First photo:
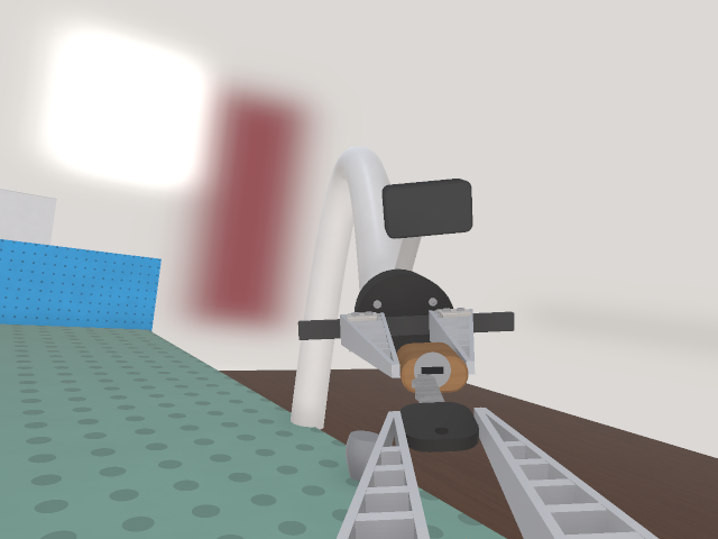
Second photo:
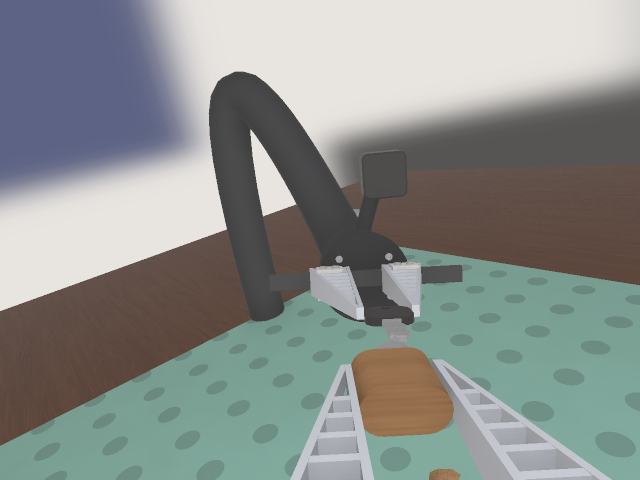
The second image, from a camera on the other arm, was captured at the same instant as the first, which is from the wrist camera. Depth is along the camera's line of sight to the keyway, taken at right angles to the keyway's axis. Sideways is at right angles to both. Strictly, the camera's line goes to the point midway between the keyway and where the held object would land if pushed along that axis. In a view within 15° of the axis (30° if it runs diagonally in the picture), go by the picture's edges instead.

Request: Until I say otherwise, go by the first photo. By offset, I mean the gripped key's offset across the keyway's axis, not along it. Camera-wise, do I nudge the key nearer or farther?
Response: farther
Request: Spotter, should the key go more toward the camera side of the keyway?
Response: No
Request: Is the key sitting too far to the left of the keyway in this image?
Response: Yes
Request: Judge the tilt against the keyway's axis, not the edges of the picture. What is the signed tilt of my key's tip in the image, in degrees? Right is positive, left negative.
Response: 3.4°
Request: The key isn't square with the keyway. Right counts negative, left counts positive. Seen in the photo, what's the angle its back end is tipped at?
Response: 3.4°
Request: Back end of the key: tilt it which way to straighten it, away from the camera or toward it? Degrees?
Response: Toward the camera, 5.9°
